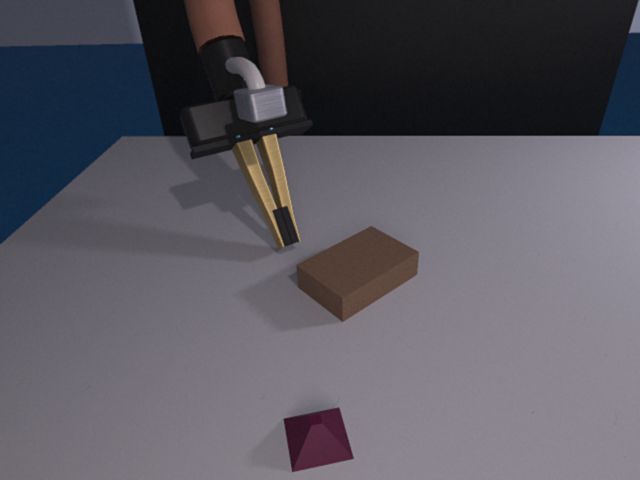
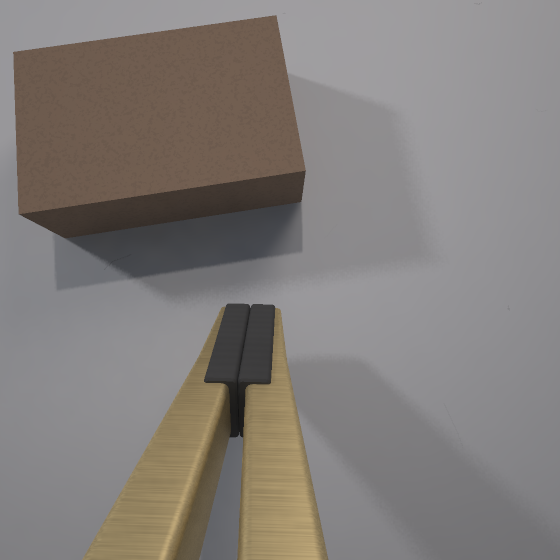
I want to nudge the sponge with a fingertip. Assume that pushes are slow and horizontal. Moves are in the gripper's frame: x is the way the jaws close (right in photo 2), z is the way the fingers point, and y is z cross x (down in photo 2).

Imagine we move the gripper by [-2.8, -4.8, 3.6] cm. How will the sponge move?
It slides along with almost no turn.

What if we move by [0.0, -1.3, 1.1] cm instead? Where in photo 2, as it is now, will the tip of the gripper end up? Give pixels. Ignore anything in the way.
[253, 280]

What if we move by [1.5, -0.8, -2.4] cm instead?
[299, 357]
